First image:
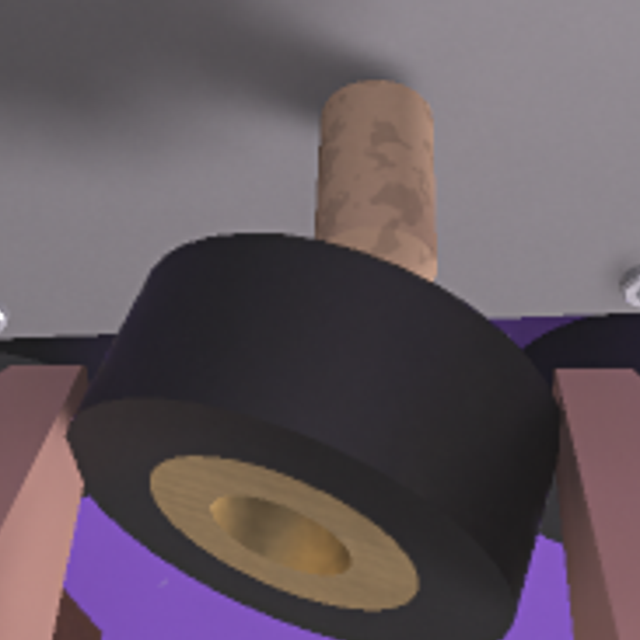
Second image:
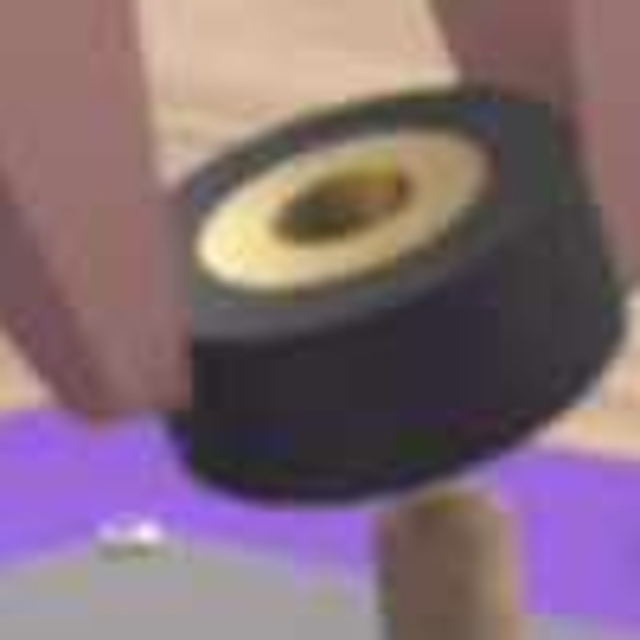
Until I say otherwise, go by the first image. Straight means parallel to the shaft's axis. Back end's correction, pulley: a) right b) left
a
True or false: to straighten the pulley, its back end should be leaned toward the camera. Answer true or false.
true
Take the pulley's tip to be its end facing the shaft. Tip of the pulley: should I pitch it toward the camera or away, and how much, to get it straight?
Away, 5°
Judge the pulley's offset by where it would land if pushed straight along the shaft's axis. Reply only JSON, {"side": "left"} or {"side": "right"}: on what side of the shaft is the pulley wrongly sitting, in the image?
{"side": "left"}
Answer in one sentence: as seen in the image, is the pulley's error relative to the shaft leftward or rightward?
Its error is leftward.
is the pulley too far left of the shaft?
yes
